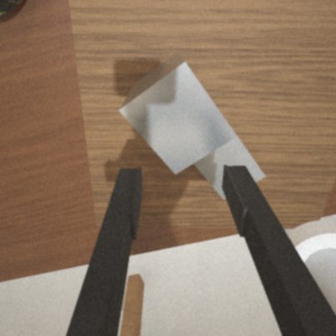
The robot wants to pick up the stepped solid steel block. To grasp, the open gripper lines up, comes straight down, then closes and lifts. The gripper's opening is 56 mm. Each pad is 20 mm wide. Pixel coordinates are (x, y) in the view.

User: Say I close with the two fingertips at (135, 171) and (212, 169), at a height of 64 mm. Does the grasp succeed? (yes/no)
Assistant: no
